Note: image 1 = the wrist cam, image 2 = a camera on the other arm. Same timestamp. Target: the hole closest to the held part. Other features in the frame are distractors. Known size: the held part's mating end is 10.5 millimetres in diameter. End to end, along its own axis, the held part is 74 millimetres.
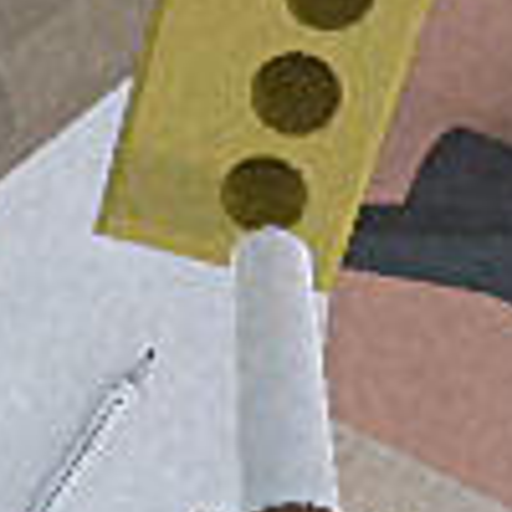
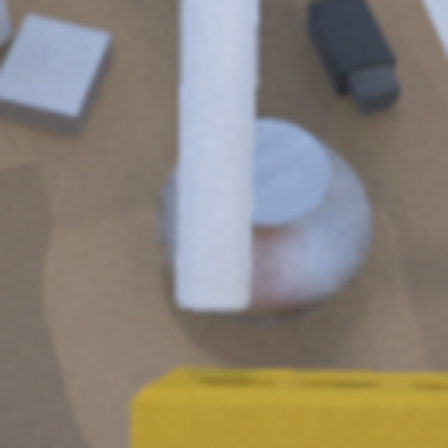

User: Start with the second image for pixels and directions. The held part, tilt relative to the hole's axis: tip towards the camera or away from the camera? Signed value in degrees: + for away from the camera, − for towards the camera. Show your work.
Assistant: If it were straight, the held part would be seen about 88° from end-on
It's seen about 84° from end-on
Its tail end leans 88 - 84 = 4° towards the camera, so its tip points away from the camera
Answer: 4
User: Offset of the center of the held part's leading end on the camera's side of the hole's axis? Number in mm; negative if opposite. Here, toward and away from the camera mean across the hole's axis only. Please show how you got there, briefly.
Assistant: The second image: tip at [213, 306], hole at [236, 380]
The first image: tip at [269, 260], hole at [263, 196]
Let g be the gap along the axis, d the offset away from the second image's camera, and s the offset to the right in the second image
s ≈ -3.5 mm
In the second image it looks 10.6 mm out along the axis: 1.0 g + 0.1 d = 10.6
In the first image it looks 1.4 mm across the axis (right is positive): -1.0 d + 0.1 s = 1.4
Solving: g = 10.8 mm, d = -1.8 mm
Answer: 1.8
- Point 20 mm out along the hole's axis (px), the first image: [257, 268]
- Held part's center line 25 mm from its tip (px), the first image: [277, 362]
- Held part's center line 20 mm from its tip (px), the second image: [216, 164]
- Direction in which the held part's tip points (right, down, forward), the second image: [-0.04, 0.99, 0.12]
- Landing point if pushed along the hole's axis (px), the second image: [211, 381]
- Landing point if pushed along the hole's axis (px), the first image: [272, 221]
